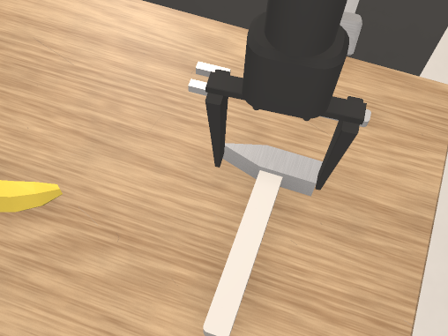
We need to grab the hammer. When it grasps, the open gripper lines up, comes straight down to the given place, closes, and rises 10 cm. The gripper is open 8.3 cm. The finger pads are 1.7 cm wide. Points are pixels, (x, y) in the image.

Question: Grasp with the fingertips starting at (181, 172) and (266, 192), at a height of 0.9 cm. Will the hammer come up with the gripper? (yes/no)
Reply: no
